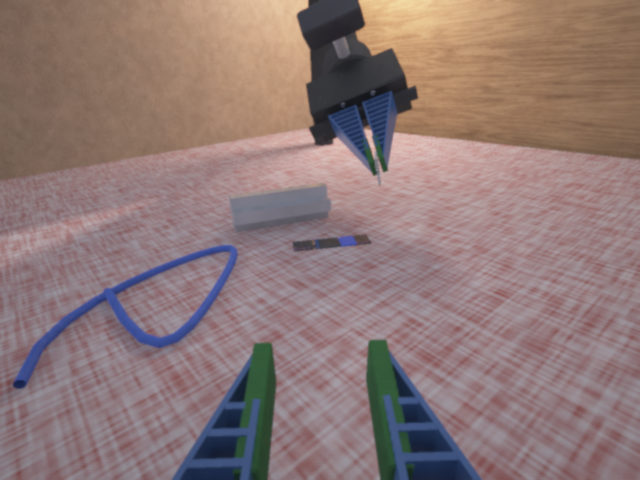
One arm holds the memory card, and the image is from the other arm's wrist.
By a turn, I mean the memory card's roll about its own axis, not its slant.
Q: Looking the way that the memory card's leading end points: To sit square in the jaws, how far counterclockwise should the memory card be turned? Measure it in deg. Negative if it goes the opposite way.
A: -9
